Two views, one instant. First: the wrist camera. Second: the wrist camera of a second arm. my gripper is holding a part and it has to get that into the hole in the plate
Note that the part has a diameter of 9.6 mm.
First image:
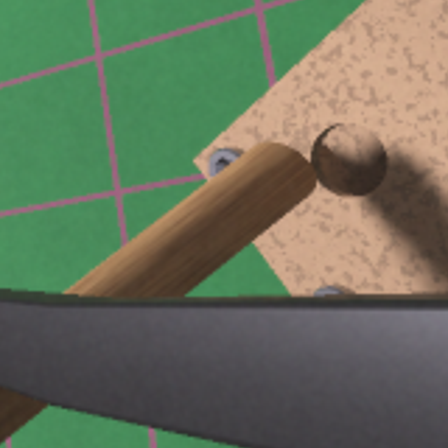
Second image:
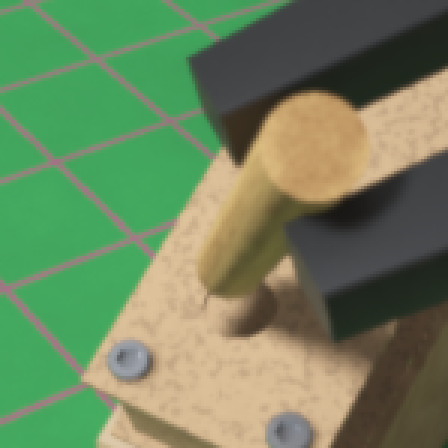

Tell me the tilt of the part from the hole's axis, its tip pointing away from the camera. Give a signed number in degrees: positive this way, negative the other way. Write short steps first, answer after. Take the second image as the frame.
Tip at (230, 265)
50 mm back along its center line: (277, 200)
If it were straight, that would be at (172, 51)
The difference has a component of 149.1 px towards the camera
At about 7.8 px/mm, that's 149.1 / 7.8 = 19.1 mm
Its back end leans asin(19.1 / 50) = 22° that way, so its tip points away from the camera
=> 22
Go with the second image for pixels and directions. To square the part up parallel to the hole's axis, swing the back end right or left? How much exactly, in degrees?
7 degrees left
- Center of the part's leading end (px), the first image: (280, 170)
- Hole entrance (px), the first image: (347, 160)
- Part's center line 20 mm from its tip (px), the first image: (185, 245)
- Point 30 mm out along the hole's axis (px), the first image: (177, 187)
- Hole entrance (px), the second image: (240, 305)
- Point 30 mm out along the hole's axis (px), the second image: (212, 202)
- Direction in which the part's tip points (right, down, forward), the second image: [0.01, 0.09, 1.00]
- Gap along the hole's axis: 12.4 mm
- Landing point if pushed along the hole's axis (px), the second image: (241, 304)
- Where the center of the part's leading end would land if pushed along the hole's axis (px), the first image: (348, 160)
